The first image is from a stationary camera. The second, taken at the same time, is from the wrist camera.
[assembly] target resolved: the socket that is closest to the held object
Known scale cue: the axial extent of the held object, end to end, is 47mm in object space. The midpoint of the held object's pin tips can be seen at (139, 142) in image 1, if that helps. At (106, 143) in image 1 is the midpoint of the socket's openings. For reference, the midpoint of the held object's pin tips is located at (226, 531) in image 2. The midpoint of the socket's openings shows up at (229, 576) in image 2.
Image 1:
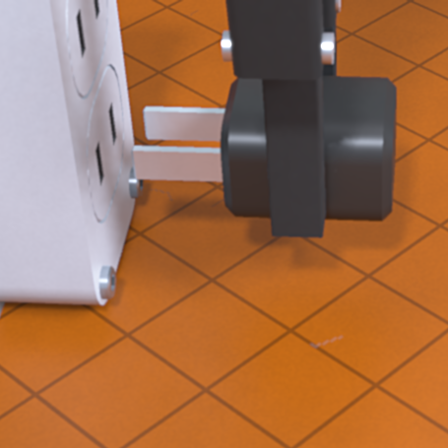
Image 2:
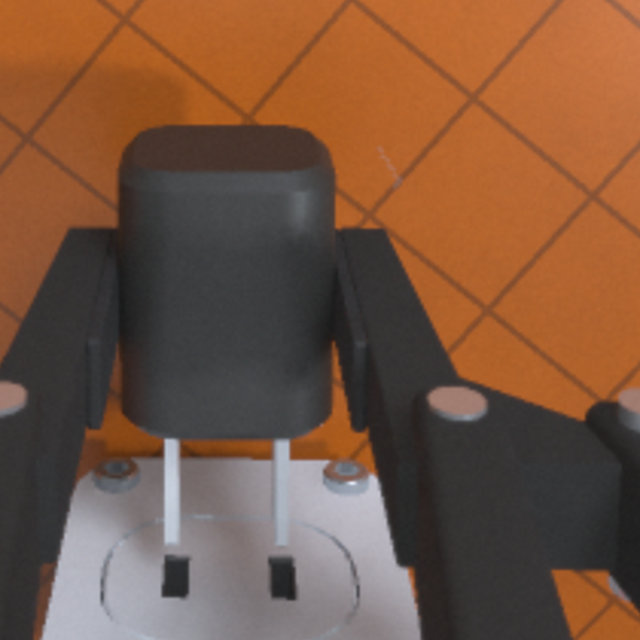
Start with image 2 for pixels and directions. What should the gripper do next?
It's lined up and straight, so slide it straight in.
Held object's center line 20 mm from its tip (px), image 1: (247, 145)
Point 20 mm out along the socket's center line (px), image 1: (213, 146)
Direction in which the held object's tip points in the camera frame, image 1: [-1.00, -0.03, 0.07]
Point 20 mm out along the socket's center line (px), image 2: (229, 420)
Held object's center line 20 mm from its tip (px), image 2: (226, 372)
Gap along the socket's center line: 6.1 mm
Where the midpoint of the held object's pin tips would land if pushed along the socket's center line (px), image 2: (226, 578)
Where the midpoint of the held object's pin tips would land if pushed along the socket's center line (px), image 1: (106, 141)
